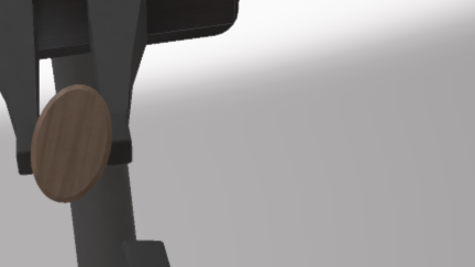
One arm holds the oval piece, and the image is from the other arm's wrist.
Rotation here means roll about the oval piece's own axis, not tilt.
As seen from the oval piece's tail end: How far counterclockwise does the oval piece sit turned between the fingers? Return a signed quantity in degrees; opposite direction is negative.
17.4
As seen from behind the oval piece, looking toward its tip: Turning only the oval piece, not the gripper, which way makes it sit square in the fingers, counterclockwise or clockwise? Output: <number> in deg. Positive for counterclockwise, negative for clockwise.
-17.4
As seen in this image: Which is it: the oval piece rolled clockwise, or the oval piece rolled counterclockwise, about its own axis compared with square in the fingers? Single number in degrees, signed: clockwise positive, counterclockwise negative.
17.4
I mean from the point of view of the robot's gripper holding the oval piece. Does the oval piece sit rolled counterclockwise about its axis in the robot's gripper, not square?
Yes
